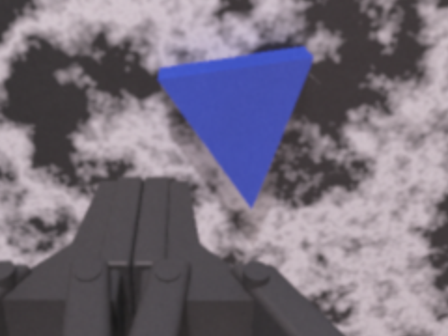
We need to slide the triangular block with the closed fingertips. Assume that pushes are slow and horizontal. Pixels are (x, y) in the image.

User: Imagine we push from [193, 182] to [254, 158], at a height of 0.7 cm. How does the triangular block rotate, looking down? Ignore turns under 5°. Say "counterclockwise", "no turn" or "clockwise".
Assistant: counterclockwise

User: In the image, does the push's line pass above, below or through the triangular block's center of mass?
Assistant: Below it

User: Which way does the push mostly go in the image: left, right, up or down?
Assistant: right
